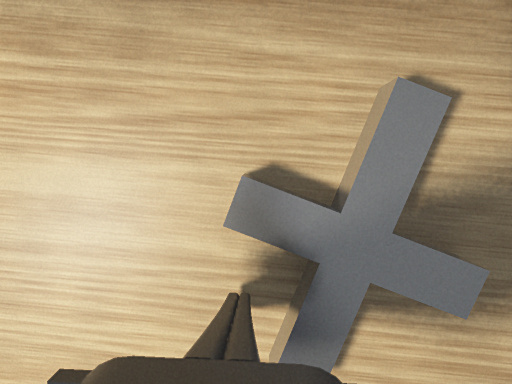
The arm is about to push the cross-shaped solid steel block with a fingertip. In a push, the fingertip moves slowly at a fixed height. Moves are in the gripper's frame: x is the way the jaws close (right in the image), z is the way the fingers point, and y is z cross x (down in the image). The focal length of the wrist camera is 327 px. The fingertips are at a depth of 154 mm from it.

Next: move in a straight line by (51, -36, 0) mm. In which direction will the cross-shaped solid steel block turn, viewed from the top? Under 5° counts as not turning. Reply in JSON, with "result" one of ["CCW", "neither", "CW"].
{"result": "neither"}
